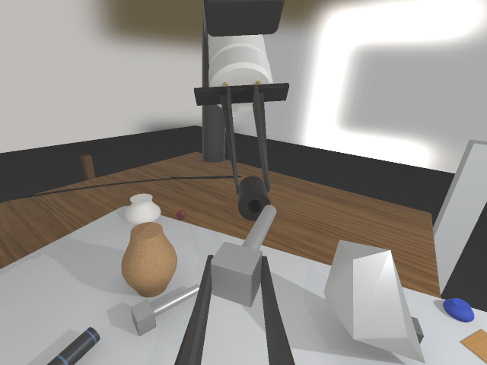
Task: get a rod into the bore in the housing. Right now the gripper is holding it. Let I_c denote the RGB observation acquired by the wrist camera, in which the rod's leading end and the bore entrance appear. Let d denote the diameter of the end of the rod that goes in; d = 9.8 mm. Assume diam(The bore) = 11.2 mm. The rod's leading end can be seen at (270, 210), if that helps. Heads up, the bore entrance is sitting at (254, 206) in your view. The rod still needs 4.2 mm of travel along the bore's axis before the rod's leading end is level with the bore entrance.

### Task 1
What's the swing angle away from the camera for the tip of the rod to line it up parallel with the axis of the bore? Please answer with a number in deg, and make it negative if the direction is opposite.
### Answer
2
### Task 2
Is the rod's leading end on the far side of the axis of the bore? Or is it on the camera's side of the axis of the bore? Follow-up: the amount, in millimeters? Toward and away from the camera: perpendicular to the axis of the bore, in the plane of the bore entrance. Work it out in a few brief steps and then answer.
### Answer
Tip at (270, 210), bore at (254, 206)
Gap along the axis ≈ 4.2 mm
Pushed straight in, it lands at (269, 207)
Its miss has a component of 4.5 px away from the camera
Scale that way ≈ 1.22 px/mm
Offset = 4.5 / 1.22 = 3.7 mm
=> far side, 3.7 mm
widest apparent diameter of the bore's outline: 15 px
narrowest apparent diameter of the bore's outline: 14 px
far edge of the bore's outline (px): (256, 213)
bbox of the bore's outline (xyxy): [247, 199, 261, 213]
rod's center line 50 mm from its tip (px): (248, 252)
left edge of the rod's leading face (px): (265, 210)
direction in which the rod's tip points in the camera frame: [0.36, -0.37, 0.85]
